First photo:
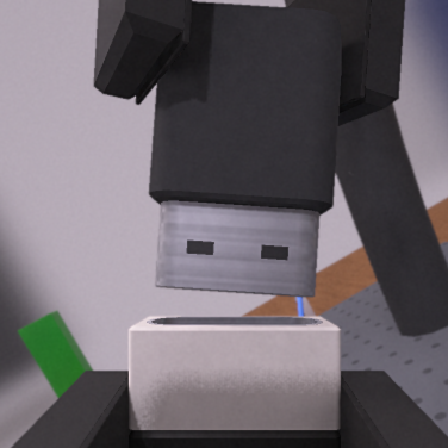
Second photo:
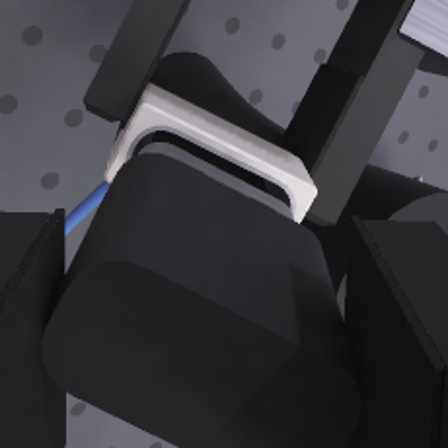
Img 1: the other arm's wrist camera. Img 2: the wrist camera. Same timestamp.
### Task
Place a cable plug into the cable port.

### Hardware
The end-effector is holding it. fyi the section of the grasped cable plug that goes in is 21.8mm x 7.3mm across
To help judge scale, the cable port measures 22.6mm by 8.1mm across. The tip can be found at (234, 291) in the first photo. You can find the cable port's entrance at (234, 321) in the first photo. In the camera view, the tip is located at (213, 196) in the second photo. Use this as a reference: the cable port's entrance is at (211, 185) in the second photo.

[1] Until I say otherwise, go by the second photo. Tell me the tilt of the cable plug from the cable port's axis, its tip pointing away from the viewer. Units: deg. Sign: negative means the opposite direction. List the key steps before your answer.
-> Tip at (213, 196)
30 mm back along its center line: (204, 330)
If it were straight, that would be at (231, 331)
The difference has a component of 4.7 px toward the viewer
At about 11.01 px/mm, that's 4.7 / 11.01 = 0.4 mm
Its rear end leans asin(0.4 / 30) = 1° that way, so its tip points away from the viewer
=> 1
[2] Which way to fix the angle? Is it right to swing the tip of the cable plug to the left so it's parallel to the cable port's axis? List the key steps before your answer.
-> Tip at (213, 196)
30 mm back along its center line: (204, 330)
If it were straight, that would be at (231, 331)
The difference has a component of 26.0 px to the left
At about 12.08 px/mm, that's 26.0 / 12.08 = 2.2 mm
Its rear end leans asin(2.2 / 30) = 4° that way, so its tip points to the right
=> Yes
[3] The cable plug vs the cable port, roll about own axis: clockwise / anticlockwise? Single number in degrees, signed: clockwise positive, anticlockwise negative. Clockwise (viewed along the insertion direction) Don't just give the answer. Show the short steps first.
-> Across its tip, its midline runs from (136, 157) to (288, 235)
Matched to the cable port, that would run from (136, 157) to (288, 235)
So it's rolled about 0°
=> 0
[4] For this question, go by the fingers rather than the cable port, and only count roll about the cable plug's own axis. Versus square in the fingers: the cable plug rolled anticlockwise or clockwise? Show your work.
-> Across its tip, its midline runs from (136, 157) to (288, 235)
Square in the fingers, that would run from (127, 193) to (299, 199)
So it's rolled about 27° clockwise
=> Clockwise
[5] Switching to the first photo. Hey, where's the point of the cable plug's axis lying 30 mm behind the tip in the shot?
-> (249, 77)
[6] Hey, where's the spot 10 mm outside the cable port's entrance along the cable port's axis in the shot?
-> (234, 248)
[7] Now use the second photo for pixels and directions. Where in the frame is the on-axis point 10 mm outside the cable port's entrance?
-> (215, 215)
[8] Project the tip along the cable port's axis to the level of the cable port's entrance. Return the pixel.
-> (211, 185)
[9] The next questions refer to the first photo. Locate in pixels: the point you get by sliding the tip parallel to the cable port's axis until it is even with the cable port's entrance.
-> (234, 321)
